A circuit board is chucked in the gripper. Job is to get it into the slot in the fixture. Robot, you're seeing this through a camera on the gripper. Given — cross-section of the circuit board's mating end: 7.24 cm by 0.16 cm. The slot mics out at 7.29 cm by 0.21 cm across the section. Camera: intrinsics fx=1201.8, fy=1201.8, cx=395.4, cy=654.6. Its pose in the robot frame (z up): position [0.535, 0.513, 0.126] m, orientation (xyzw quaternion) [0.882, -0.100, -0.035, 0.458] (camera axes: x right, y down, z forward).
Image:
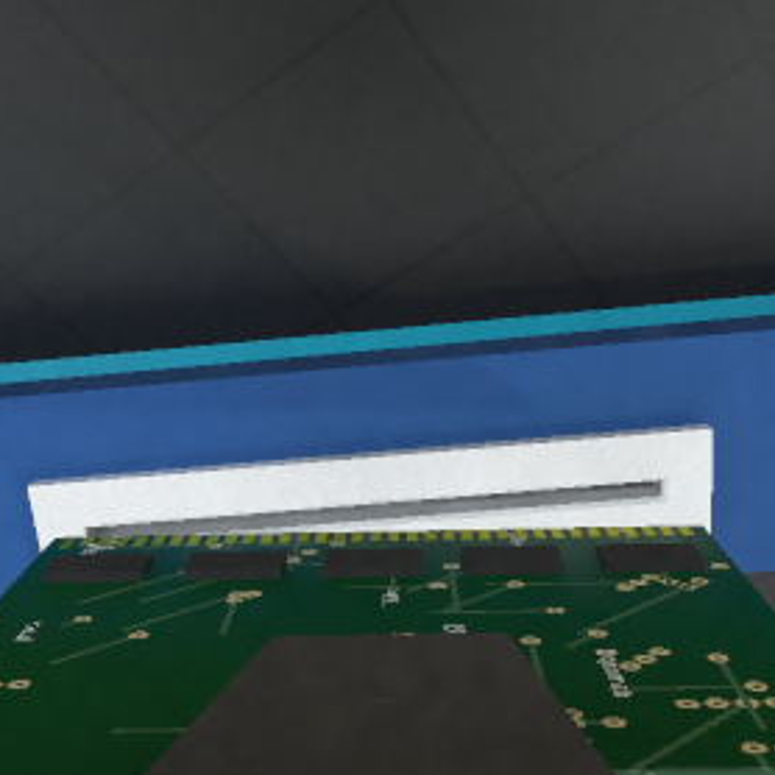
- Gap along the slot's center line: 16.5 mm
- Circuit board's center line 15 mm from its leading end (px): (375, 580)
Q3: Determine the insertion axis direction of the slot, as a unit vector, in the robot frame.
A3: [-0.07, -0.53, -0.84]
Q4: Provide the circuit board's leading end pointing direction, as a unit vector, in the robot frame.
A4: [-0.08, -0.53, -0.84]
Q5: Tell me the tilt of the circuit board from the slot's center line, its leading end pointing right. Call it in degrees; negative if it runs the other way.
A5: -1
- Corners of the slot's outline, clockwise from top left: (91, 528), (654, 481), (654, 498), (94, 544)
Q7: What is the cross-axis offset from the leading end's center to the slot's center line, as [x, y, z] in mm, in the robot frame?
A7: [-1.9, -1.2, 0.9]
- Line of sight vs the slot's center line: 16°
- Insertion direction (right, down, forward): [0.02, -0.38, 0.92]
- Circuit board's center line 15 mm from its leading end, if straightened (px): (372, 581)
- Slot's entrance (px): (369, 513)
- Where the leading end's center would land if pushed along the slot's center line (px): (382, 499)
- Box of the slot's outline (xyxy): [91, 481, 654, 544]
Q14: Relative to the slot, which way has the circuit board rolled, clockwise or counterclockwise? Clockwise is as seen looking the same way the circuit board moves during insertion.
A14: Clockwise
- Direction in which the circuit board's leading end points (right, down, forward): [0.00, -0.38, 0.93]
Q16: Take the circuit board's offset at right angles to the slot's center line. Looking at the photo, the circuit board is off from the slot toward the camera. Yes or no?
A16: Yes
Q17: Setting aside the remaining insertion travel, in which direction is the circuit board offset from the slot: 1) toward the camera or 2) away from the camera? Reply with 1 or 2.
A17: 1
